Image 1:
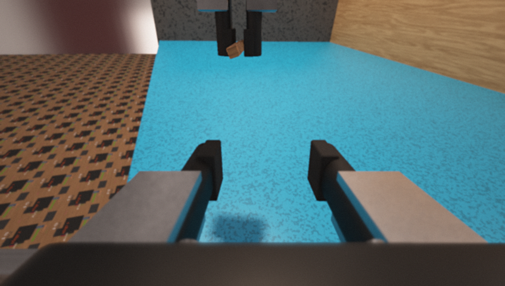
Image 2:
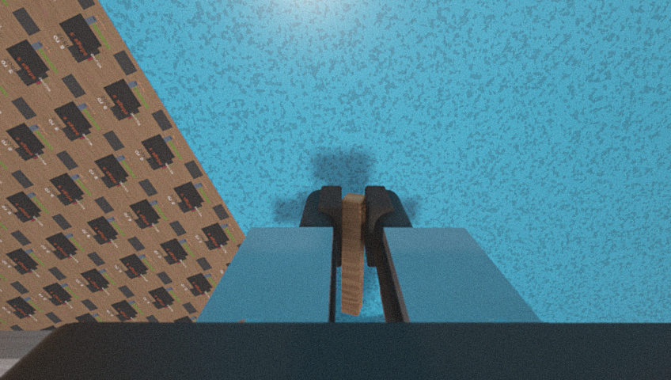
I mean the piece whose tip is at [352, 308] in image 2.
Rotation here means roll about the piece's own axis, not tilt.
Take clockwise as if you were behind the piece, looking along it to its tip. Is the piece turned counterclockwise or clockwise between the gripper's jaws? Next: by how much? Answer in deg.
Clockwise, 19 deg
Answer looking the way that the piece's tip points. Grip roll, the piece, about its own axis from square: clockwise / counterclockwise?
Clockwise
